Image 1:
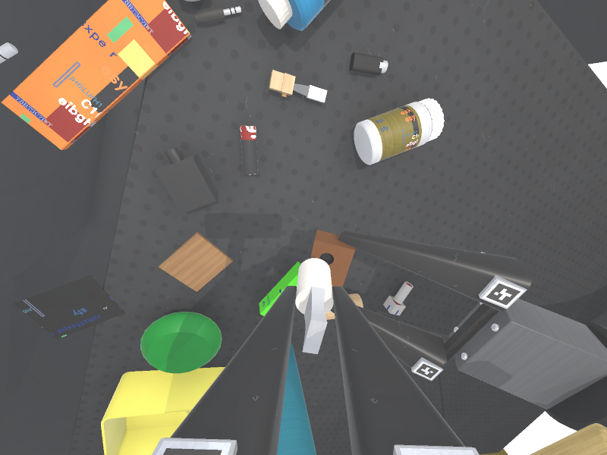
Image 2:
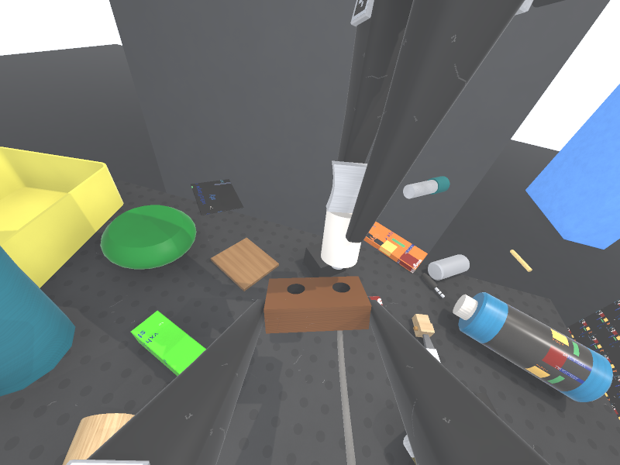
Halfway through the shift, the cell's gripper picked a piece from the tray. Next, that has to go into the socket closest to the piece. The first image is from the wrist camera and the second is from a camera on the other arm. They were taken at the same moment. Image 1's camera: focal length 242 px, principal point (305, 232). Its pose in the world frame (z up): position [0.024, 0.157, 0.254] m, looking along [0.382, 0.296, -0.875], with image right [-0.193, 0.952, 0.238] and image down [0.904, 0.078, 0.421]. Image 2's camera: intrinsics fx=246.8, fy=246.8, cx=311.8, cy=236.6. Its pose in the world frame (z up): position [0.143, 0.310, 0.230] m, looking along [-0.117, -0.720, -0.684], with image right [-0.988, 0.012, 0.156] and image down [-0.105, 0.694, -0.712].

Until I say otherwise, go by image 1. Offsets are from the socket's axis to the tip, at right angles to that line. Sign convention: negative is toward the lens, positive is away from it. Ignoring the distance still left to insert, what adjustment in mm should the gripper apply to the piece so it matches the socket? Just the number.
-0.9

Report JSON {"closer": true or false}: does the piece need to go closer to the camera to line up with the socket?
{"closer": true}

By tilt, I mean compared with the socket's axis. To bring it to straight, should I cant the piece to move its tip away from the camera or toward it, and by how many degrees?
Tip toward the camera, 4°

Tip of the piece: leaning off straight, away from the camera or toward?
Away
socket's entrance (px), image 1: (326, 258)
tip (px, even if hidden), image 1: (314, 266)
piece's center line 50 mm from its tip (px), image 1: (314, 321)
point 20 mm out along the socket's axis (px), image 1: (324, 276)
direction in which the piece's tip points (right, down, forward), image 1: [0.03, -0.44, 0.90]
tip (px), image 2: (337, 265)
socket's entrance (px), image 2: (341, 287)
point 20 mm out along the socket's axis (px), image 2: (343, 257)
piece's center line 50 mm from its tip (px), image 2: (351, 184)
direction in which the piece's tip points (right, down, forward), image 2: [-0.09, 0.87, 0.48]
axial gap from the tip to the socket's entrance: 10.2 mm
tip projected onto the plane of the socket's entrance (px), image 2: (336, 280)
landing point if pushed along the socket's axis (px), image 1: (316, 258)

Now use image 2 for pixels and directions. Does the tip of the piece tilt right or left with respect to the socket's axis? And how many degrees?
left, 6°

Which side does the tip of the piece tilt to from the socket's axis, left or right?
left

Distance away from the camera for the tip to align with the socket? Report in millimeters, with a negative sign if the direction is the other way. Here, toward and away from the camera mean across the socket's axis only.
-7.2

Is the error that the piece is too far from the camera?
Yes
